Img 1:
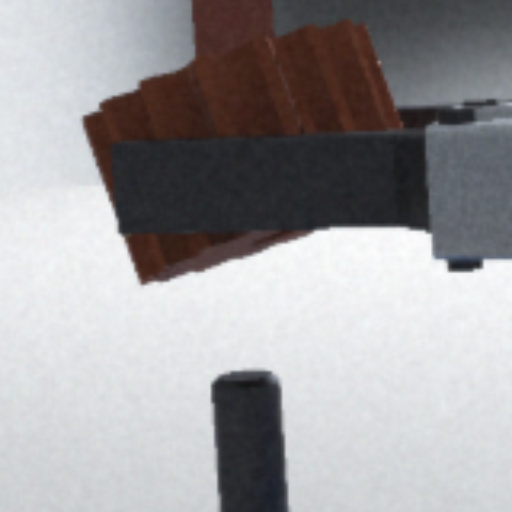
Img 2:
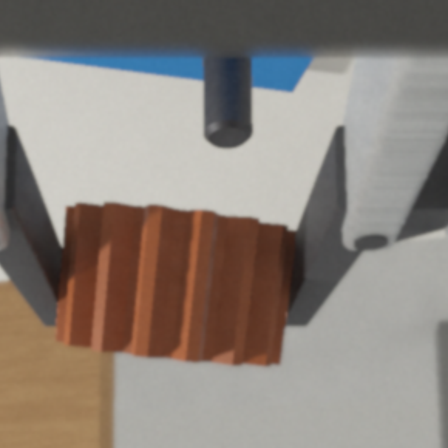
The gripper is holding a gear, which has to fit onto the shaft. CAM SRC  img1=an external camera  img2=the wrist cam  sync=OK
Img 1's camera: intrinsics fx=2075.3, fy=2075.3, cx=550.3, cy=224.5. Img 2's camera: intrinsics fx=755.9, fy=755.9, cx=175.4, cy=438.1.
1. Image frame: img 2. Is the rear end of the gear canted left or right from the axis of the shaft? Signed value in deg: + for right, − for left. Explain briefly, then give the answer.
Leading end at (181, 220)
20 mm back along its center line: (170, 332)
If it were straight, that would be at (182, 328)
The difference has a component of 13.1 px left
At about 5.52 px/mm, that's 13.1 / 5.52 = 2.4 mm
Its rear end leans asin(2.4 / 20) = 7° that way, so its leading end points right
Final answer: -7
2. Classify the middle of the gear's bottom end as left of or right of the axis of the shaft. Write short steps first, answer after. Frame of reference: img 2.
Leading end at (181, 220), shaft at (228, 138)
Gap along the axis ≈ 18.2 mm
Pushed straight on, it lands at (181, 127)
Its miss has a component of 46.2 px left
Scale that way ≈ 5.36 px/mm
Offset = 46.2 / 5.36 = 8.6 mm
Final answer: left
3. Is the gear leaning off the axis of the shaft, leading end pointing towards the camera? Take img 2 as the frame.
yes
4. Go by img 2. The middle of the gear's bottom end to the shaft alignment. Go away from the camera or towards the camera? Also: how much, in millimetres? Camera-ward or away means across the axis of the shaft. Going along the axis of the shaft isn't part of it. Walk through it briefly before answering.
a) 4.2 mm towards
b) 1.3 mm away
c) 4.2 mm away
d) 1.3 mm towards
Img 2: leading end at (181, 220), shaft at (228, 138)
Img 1: leading end at (282, 233), shaft at (245, 375)
Let g be the gap along the axis, d the offset away from img 2's camera, and s the offset to the right in img 2
s ≈ -8.6 mm
In img 2 it looks 13.5 mm out along the axis: 0.87 g + 0.5 d + 0.02 s = 13.5
In img 1 it looks 6.4 mm across the axis (right is positive): -0.96 d - 0.27 s = 6.4
Solving: g = 18.2 mm, d = -4.2 mm
Final answer: c
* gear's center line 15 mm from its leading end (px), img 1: (245, 133)
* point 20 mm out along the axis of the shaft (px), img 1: (235, 230)
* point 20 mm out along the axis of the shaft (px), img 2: (229, 239)
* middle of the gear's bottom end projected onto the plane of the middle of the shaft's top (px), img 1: (290, 362)
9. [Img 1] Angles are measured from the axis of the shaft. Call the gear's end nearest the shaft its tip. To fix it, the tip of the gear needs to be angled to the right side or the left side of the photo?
It needs to be angled to the left side.
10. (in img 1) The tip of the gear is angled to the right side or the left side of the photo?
It is angled to the right side.
